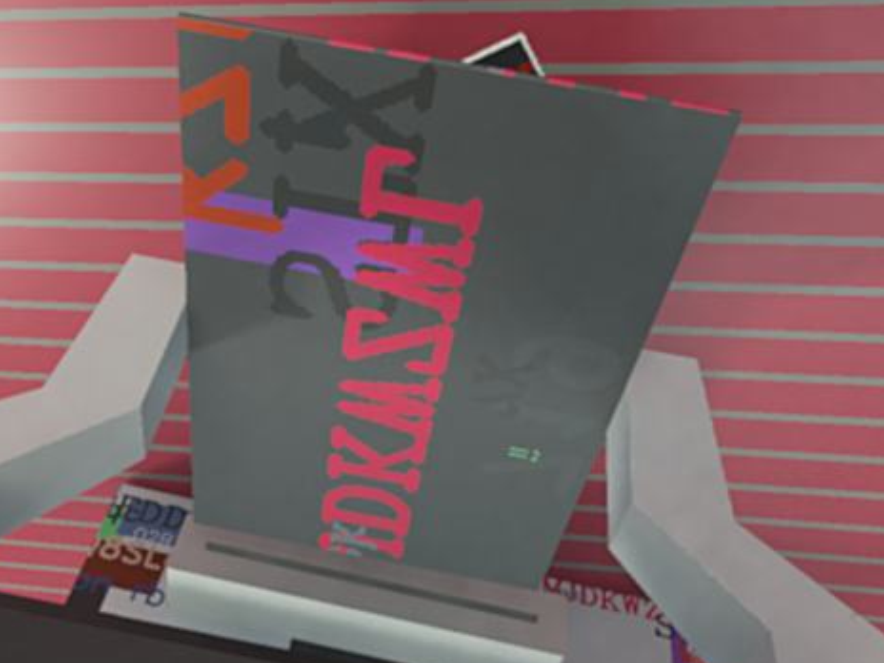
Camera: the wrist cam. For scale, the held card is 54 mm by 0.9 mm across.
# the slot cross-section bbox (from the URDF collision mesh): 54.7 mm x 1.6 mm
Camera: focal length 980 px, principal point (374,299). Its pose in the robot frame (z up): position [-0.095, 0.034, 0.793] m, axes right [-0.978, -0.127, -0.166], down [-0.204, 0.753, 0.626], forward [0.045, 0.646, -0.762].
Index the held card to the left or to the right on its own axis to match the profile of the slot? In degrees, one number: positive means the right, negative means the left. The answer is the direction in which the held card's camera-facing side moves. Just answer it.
-1
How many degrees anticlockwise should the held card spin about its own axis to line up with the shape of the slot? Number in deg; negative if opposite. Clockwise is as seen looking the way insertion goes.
-1
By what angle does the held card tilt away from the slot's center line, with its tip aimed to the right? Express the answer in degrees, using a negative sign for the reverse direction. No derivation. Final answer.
1
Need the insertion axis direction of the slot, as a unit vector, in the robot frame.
[0.00, 1.00, 0.00]
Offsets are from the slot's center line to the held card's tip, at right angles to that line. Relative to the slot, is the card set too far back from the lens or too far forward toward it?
Too far forward toward the lens, 1.2 mm.
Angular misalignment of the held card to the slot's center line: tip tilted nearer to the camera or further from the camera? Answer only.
further
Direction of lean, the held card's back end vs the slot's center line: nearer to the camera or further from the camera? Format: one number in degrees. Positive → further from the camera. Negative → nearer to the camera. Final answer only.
-3
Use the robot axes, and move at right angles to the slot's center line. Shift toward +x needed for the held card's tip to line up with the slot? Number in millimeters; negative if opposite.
-1.7
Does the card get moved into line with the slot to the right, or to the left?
right
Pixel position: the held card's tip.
(365,555)
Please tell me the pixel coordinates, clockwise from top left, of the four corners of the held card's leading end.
(204,520), (529,584), (528,590), (202,525)
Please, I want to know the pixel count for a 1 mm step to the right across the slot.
6.2
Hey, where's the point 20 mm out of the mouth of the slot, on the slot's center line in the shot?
(387,505)
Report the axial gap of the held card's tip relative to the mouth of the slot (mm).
8.5 mm
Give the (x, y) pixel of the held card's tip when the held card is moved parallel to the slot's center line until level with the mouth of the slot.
(358,586)
